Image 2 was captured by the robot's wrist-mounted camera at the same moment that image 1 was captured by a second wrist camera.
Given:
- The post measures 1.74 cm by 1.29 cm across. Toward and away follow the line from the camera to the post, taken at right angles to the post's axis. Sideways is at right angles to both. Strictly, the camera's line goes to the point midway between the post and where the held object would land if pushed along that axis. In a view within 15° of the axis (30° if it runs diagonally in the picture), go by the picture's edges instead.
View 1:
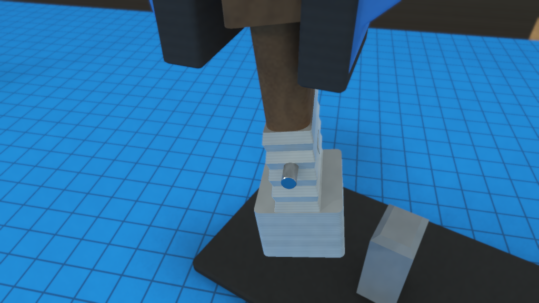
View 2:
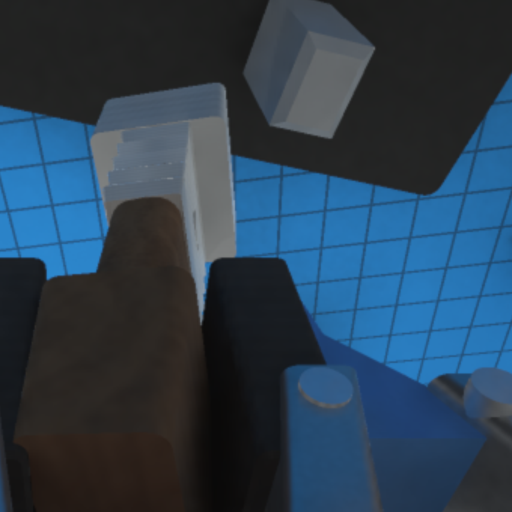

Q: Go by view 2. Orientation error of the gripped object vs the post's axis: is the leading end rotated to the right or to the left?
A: Right

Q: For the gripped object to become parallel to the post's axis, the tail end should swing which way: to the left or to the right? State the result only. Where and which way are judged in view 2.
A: Right

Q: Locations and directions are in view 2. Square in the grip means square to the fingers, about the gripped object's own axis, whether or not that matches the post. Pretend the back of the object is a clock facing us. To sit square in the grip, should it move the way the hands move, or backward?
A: It should move the way the hands move, 12°.

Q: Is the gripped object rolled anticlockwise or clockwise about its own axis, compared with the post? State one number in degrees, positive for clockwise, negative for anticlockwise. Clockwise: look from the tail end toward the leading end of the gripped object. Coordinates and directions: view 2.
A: -24

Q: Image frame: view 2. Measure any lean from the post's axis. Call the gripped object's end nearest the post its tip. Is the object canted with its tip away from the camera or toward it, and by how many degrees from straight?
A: Tip away from the camera, 6°

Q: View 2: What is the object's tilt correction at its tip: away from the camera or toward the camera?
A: The tip needs 6° toward the camera.

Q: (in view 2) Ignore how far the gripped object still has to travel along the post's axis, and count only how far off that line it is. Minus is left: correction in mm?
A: 29.1 mm

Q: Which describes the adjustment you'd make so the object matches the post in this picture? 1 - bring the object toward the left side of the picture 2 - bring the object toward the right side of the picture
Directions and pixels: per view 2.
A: 2
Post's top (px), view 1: (401, 225)
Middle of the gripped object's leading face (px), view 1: (306, 221)
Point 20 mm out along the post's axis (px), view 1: (418, 177)
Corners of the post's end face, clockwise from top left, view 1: (394, 205), (422, 217), (410, 247), (380, 234)
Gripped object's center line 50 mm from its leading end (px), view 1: (286, 58)
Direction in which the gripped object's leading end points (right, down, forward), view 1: [0.14, 0.81, 0.56]
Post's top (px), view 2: (323, 91)
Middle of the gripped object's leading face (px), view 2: (172, 159)
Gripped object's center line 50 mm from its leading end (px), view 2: (147, 320)
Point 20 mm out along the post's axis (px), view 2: (357, 138)
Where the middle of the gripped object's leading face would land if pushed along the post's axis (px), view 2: (170, 150)
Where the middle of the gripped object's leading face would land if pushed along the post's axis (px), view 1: (305, 230)

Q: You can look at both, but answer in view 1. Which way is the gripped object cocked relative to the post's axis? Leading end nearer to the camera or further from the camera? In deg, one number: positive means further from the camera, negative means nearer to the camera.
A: -2

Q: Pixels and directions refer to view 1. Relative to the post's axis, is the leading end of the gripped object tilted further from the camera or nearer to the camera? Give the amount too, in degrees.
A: Nearer, 2°
